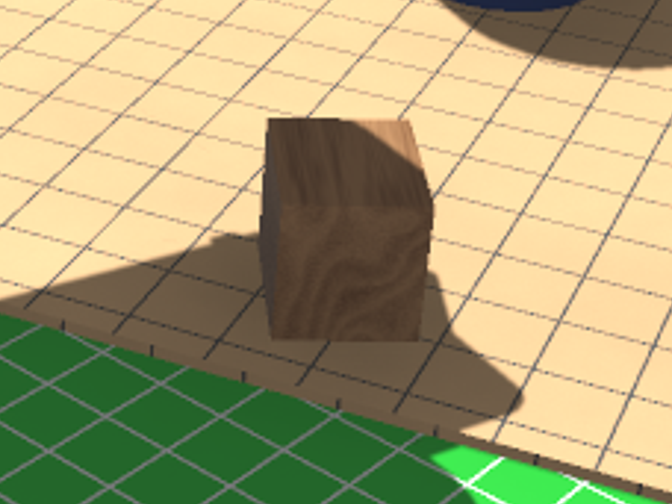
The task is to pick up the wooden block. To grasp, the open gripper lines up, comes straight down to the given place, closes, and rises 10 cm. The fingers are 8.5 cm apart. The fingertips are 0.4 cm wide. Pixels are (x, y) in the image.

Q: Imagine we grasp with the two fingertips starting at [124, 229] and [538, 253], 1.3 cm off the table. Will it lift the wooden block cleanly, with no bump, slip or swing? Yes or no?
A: Yes
